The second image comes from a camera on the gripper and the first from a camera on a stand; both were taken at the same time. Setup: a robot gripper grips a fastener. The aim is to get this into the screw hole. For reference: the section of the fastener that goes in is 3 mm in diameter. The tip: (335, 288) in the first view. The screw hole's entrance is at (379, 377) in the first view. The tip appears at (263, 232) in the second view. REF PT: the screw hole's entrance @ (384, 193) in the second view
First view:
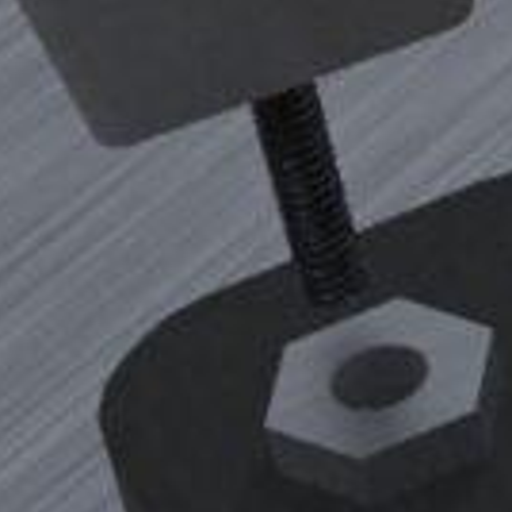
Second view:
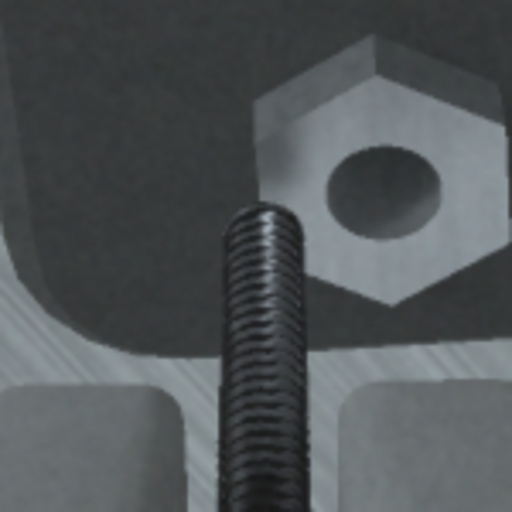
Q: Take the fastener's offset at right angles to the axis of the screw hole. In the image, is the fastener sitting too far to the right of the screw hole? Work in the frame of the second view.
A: No
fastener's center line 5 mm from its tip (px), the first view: (310, 195)
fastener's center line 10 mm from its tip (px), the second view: (263, 429)
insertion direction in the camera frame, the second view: [-0.01, -0.45, 0.89]
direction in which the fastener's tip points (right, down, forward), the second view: [0.00, -0.45, 0.90]
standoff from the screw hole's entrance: 1.9 mm
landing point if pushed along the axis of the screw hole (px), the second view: (263, 199)
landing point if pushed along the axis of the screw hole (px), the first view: (345, 322)

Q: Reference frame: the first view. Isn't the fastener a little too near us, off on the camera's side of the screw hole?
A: No

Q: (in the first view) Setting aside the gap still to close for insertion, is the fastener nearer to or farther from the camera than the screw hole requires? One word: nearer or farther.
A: farther
